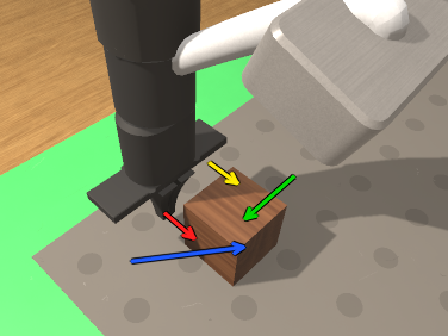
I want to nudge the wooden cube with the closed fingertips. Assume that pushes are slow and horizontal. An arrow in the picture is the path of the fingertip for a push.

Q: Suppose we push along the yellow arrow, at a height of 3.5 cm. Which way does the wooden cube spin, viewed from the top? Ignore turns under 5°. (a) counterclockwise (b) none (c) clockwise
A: c
